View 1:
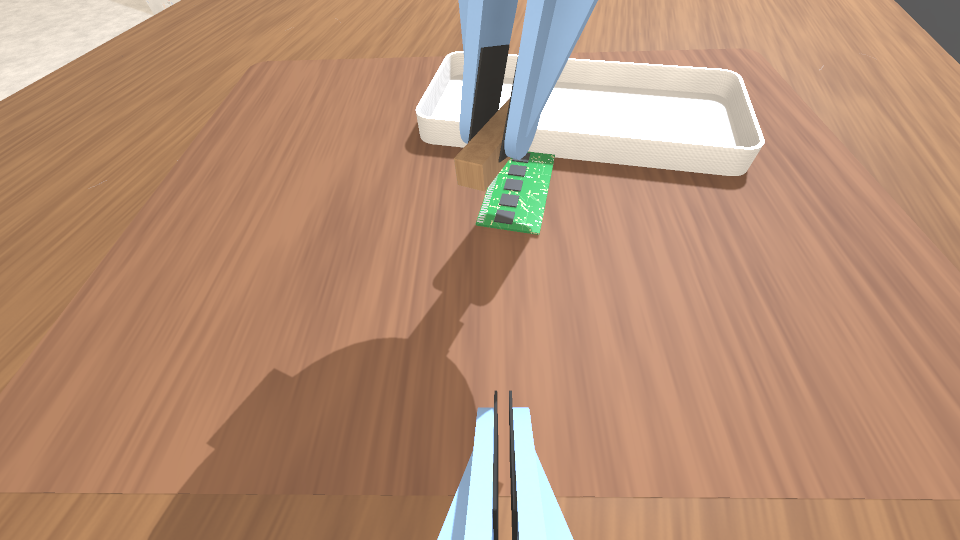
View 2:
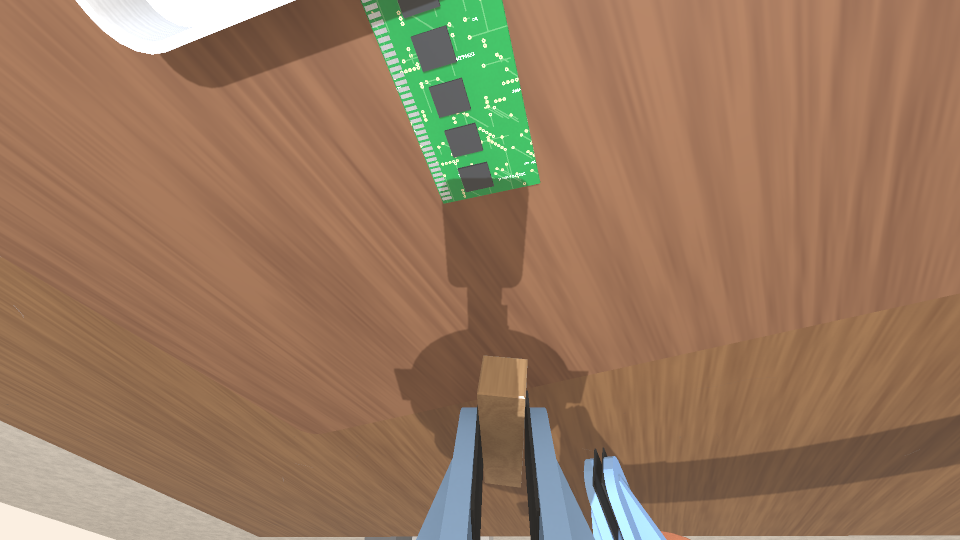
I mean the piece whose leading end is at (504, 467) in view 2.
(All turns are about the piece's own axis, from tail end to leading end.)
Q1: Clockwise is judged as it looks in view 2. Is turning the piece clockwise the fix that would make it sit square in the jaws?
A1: no
